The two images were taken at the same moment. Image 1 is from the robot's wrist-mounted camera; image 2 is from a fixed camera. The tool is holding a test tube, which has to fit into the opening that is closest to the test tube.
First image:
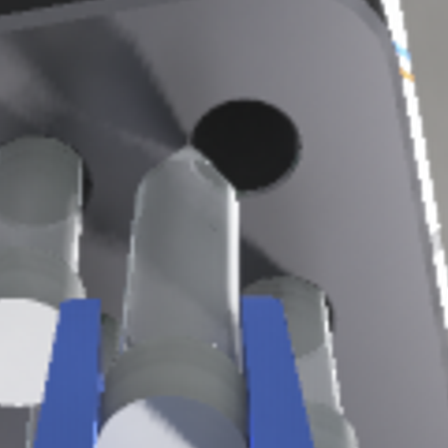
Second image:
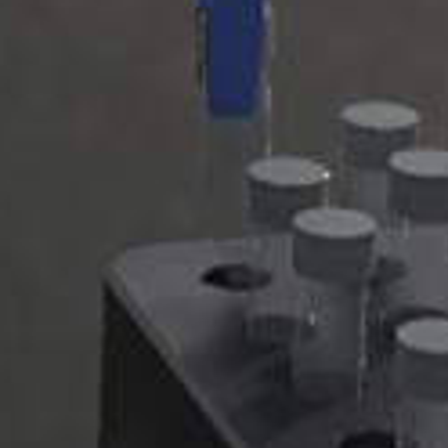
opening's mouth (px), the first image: [243, 148]
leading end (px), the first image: [188, 157]
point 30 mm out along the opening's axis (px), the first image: [266, 387]

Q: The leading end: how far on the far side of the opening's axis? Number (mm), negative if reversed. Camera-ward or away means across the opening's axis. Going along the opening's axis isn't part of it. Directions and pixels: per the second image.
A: -5.0

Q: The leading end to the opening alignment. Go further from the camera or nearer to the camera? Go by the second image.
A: further
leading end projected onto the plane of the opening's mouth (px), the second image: [241, 290]
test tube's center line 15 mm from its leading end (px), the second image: [238, 179]

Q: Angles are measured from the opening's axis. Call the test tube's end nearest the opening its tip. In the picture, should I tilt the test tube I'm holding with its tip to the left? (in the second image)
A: Yes
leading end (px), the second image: [242, 282]
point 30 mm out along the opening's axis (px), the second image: [245, 67]

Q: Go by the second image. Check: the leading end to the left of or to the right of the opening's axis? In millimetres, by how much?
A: 0.8 mm right

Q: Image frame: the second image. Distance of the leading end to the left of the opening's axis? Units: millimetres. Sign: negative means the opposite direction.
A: -0.8
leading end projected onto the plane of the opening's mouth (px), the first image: [188, 150]
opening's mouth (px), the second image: [236, 277]

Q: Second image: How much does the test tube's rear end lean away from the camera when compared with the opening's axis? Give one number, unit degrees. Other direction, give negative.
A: -3

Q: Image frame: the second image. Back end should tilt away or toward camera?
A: away
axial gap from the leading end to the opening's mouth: 1.2 mm

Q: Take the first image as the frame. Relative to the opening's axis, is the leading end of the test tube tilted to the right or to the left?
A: right
